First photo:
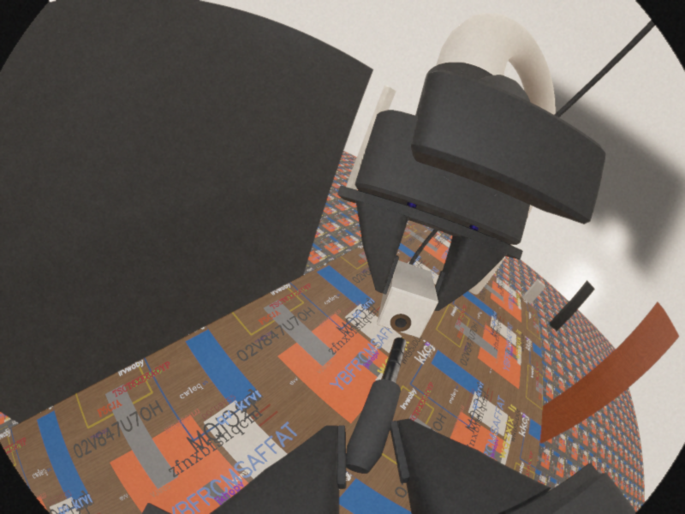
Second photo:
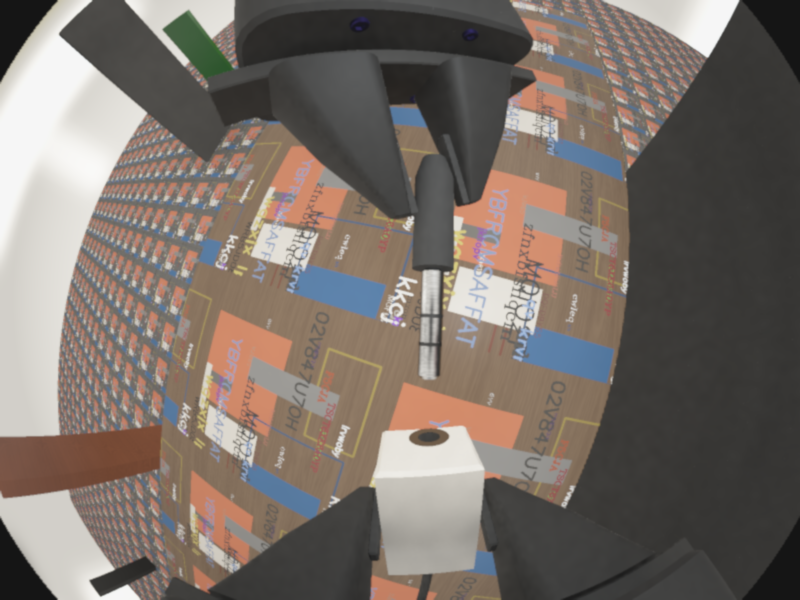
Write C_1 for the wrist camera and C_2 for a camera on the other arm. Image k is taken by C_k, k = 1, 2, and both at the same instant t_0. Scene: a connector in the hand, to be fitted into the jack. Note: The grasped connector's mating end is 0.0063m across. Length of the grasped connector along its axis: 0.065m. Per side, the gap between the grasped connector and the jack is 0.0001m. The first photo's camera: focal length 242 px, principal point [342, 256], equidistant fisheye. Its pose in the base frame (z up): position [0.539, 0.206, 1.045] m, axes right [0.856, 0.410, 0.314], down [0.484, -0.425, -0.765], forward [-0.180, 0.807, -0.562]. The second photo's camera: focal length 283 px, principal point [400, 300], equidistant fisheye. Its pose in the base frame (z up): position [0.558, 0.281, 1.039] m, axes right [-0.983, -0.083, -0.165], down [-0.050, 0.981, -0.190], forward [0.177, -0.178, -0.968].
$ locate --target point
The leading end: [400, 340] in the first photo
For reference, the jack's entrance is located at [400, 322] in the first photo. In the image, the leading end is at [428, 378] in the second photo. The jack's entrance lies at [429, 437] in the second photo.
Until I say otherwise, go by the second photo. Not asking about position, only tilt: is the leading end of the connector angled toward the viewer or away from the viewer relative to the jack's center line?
Toward

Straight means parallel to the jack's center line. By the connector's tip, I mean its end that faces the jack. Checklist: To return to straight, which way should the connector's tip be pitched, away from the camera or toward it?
The tip should be pitched 5° away from the camera.

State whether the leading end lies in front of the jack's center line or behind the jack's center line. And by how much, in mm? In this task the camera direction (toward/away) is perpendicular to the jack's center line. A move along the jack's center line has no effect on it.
2.4 mm in front

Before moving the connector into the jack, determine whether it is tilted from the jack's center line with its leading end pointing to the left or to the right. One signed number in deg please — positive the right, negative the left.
-5

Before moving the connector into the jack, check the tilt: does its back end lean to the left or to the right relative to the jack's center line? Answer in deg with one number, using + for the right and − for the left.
5
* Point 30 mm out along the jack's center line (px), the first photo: [397, 359]
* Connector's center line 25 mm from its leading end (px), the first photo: [389, 379]
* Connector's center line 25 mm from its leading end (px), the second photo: [432, 286]
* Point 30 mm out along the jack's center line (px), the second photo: [424, 339]
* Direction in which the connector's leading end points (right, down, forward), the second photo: [-0.04, 1.00, -0.09]
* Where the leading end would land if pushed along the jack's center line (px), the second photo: [430, 440]
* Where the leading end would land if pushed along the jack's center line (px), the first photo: [401, 319]
